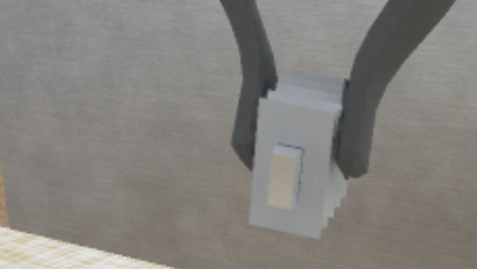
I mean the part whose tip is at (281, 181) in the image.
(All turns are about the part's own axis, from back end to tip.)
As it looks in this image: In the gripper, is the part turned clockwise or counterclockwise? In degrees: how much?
9° clockwise

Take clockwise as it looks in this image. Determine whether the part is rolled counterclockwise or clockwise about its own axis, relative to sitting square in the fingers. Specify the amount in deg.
9° clockwise

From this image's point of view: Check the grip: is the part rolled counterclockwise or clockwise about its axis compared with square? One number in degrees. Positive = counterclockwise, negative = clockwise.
-9

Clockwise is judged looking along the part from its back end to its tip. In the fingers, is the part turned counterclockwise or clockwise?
Counterclockwise
